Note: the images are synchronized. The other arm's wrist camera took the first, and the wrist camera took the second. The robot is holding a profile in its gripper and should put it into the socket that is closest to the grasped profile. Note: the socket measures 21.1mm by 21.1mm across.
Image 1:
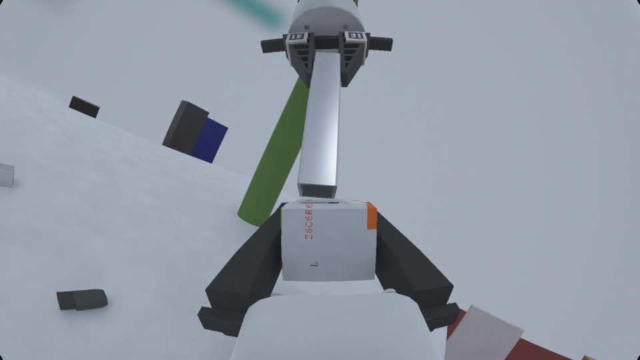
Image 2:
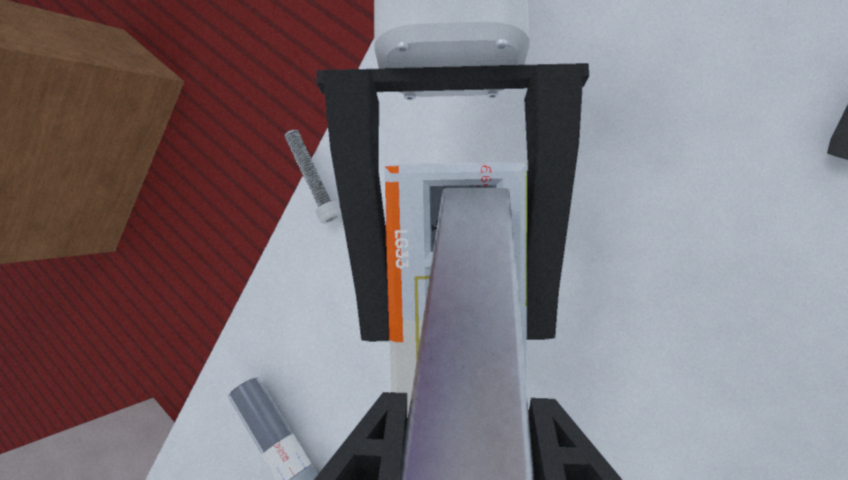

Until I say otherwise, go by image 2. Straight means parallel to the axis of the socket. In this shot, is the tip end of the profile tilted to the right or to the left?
It's tilted to the right.
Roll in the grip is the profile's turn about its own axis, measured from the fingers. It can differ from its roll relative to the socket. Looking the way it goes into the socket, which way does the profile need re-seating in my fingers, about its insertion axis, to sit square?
Clockwise
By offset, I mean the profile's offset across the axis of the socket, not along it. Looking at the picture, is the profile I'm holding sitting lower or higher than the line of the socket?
higher
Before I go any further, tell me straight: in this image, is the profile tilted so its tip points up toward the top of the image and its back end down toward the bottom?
Yes
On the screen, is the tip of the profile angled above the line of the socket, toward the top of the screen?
Yes
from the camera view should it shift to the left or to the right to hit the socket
to the left
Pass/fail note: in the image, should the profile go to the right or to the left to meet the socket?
To the left
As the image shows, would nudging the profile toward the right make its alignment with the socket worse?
Yes
